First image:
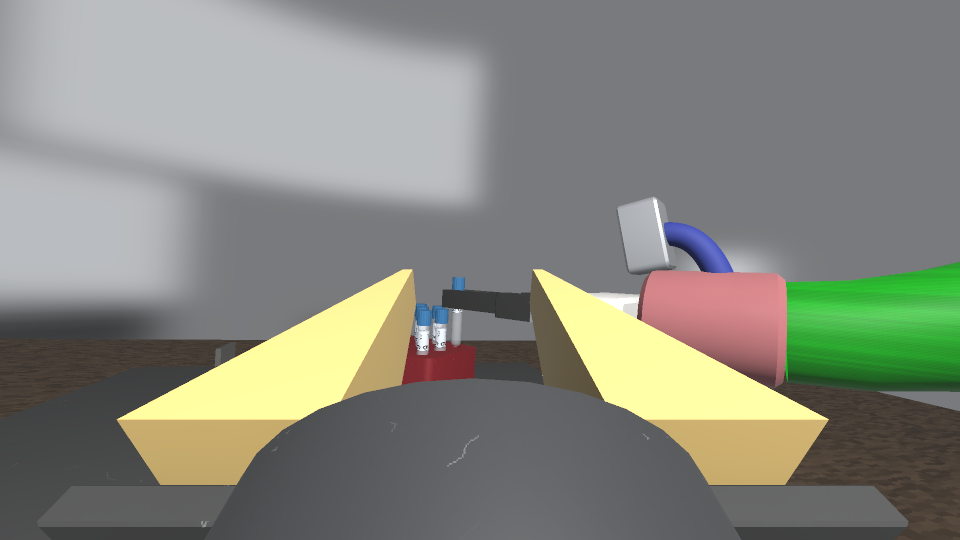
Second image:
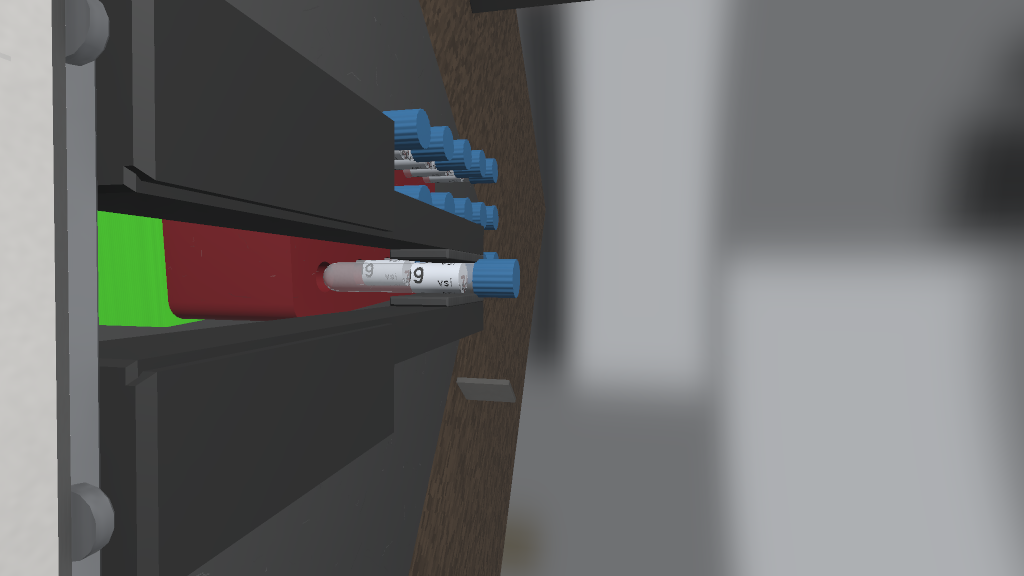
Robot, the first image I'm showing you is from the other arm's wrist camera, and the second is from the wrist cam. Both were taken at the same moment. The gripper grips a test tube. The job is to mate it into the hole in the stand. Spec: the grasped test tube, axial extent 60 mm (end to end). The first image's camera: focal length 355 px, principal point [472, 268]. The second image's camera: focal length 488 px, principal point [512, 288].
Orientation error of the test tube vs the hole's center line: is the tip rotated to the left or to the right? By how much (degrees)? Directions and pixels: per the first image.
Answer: 0°
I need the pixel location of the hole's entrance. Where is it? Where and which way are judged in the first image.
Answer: [455, 346]
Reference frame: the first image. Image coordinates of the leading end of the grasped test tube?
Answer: [455, 346]
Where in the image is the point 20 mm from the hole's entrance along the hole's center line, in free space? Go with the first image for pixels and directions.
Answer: [456, 323]
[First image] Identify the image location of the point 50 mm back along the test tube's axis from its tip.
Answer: [458, 288]
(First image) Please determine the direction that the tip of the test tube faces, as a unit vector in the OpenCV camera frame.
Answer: [-0.05, 1.00, -0.03]
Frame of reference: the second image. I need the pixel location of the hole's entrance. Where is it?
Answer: [325, 276]
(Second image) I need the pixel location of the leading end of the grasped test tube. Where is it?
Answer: [325, 276]
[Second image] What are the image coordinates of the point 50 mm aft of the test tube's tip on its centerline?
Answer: [482, 278]
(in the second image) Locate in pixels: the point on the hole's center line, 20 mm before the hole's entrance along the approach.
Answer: [385, 277]
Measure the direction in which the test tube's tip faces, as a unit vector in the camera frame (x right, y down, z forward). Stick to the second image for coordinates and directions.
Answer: [-0.98, -0.01, 0.20]
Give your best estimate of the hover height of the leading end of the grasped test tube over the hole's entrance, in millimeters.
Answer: 0.2 mm
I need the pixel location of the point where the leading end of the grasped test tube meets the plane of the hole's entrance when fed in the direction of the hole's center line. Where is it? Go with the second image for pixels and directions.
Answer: [325, 276]
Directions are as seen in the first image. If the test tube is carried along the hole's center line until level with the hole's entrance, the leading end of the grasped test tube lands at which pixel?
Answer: [455, 346]
